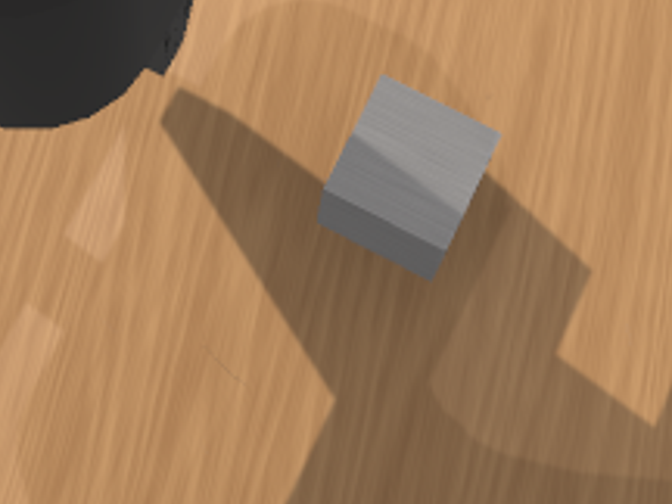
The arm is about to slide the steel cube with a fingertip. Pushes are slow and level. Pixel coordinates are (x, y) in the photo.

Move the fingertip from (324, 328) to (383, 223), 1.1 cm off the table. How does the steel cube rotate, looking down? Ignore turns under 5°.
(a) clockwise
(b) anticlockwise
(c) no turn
c
